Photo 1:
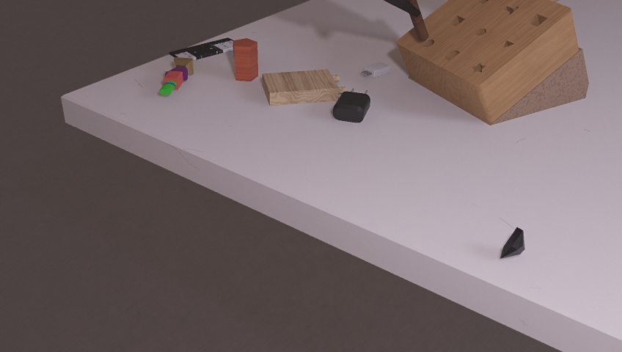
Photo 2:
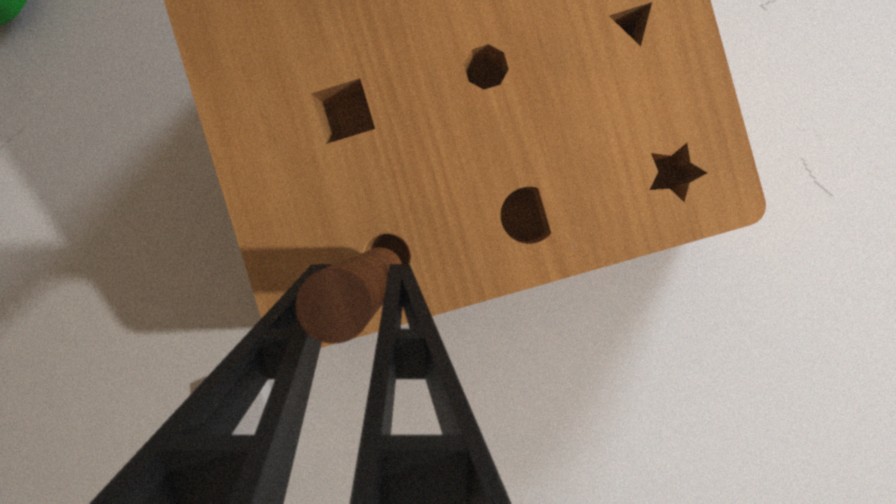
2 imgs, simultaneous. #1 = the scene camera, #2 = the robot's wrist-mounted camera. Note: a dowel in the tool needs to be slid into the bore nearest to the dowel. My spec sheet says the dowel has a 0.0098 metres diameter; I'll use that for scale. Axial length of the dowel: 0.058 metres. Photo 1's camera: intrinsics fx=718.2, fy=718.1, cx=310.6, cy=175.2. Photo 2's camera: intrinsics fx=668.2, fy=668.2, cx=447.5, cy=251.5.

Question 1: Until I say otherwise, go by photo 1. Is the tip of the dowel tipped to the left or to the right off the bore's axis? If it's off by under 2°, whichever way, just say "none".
none

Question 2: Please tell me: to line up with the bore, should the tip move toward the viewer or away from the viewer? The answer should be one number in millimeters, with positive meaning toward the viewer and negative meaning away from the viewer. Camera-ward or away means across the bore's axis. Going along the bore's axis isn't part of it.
-0.2

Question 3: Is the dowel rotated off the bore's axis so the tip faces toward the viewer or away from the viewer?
away

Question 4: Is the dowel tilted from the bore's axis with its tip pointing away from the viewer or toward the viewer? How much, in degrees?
away, 3°

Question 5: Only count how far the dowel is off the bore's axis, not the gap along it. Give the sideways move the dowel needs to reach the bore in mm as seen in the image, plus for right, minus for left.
+2.3 mm

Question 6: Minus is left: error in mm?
-2.3 mm
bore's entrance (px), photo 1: [428, 42]
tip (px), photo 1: [423, 37]
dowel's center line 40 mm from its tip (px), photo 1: [411, 2]
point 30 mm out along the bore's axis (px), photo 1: [418, 16]
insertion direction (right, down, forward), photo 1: [0.39, 0.64, 0.66]
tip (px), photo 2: [379, 270]
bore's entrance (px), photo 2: [386, 257]
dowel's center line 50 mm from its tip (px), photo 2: [343, 298]
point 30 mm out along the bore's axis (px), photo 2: [363, 267]
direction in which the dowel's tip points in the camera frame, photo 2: [0.00, -0.05, 1.00]
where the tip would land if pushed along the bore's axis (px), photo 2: [385, 267]
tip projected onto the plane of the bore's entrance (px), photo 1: [426, 44]

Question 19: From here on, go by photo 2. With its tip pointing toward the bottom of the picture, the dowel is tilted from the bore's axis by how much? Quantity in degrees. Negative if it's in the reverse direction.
0

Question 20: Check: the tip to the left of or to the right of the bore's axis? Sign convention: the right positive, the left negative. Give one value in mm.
-0.3
